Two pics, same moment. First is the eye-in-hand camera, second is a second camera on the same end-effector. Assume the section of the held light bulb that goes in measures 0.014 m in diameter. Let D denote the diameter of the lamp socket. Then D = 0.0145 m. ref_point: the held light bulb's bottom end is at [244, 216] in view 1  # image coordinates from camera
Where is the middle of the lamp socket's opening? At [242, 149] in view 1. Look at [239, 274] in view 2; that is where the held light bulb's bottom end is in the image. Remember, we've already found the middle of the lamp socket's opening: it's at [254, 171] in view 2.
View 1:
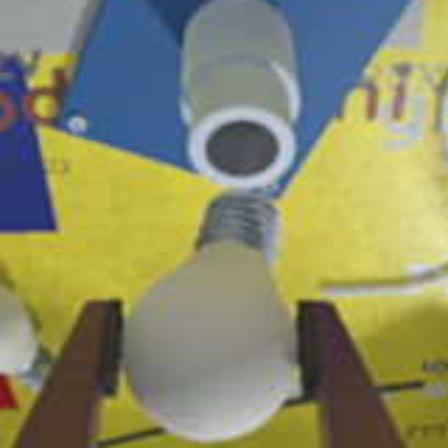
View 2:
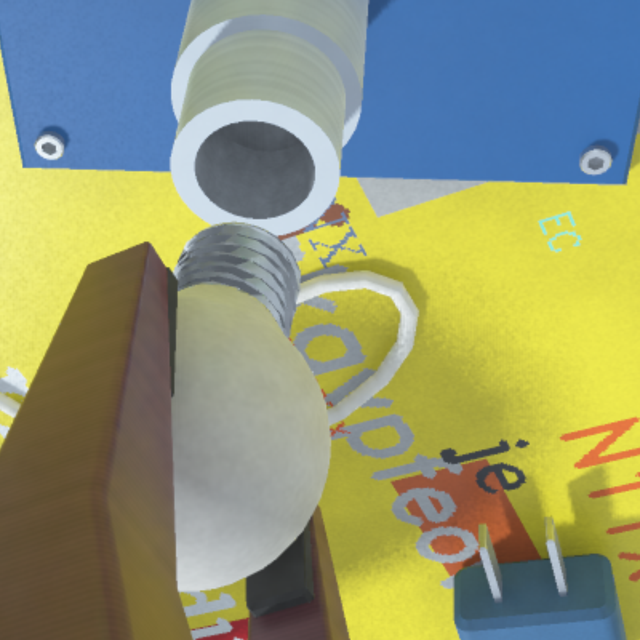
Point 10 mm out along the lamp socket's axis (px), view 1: [243, 184]
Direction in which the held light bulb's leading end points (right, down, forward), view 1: [0.19, -0.73, 0.65]
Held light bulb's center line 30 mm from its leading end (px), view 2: [184, 440]
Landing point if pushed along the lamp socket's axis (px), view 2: [255, 171]
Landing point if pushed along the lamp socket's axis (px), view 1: [241, 149]

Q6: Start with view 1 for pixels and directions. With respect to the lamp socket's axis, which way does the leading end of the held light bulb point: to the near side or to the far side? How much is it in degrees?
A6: Far side, 1.5°

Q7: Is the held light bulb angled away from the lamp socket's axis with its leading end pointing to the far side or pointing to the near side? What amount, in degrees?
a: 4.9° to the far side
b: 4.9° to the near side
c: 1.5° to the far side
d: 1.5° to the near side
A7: c

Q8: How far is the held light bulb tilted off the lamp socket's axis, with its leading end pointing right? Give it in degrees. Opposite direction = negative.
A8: +11.2

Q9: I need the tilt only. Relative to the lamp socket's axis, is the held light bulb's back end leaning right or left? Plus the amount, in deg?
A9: Left, 11.2°
